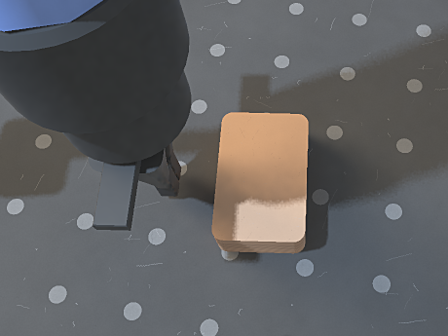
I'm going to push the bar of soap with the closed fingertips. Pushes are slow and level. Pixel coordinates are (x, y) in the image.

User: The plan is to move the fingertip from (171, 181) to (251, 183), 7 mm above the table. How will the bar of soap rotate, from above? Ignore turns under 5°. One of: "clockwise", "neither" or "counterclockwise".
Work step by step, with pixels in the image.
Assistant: In the image, it goes mostly right.
The center of mass is at (263, 182).
The push's line passes through the center of mass.
Pushing right, through the center of mass, slides it with almost no turn.
Answer: neither
